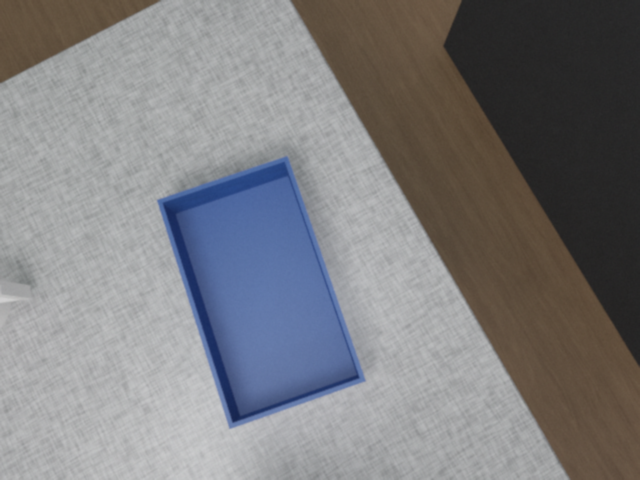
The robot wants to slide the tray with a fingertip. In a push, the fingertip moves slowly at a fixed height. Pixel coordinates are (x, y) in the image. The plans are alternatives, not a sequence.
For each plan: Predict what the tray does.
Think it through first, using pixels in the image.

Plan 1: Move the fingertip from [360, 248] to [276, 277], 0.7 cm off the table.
Center of mass: [263, 291]
Looking along the push, its line passes 1.0 cm right of the center of mass.
Pushing on the right turns it counterclockwise.
Answer: It slides, and turns counterclockwise by about 20° (seen from above).

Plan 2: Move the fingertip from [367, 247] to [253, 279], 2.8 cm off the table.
Center of mass: [263, 291]
Looking along the push, its line passes 1.2 cm right of the center of mass.
Pushing on the right turns it counterclockwise.
Answer: It slides, and turns counterclockwise by about 25° (seen from above).

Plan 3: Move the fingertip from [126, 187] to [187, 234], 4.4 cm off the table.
Center of mass: [263, 291]
Looking along the push, its line passes 0.1 cm right of the center of mass.
The fingertip meets that side 56° from head-on, so it slides along it, and the force ends up left of the center of mass.
That turns it clockwise.
Answer: It slides, and turns clockwise by about 10° (seen from above).
